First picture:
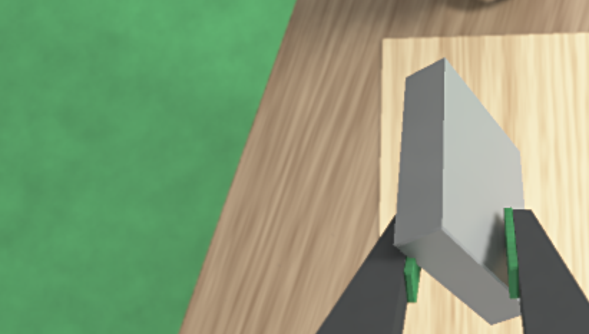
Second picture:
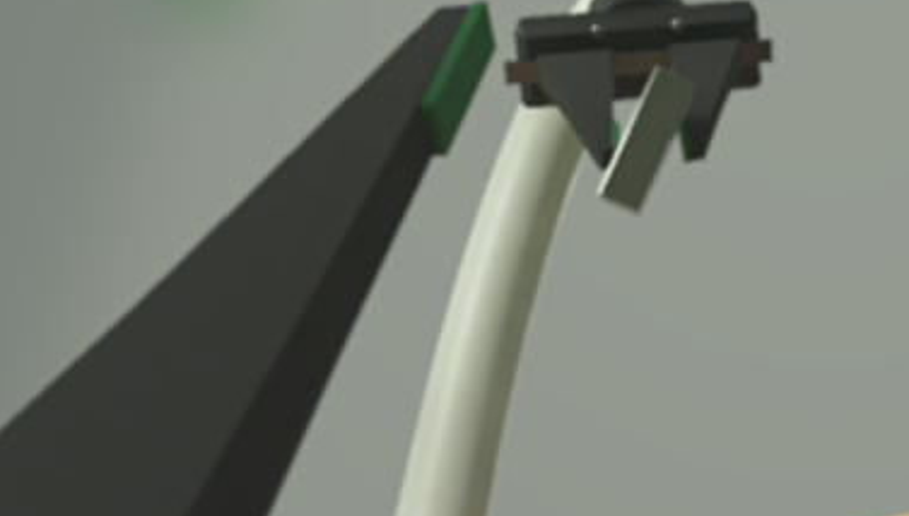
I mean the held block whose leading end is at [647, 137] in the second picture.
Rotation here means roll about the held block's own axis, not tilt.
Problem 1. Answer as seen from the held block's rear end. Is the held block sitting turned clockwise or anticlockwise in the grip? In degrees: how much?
29° anticlockwise
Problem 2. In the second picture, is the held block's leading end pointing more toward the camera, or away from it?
toward
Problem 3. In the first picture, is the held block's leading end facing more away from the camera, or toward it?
away
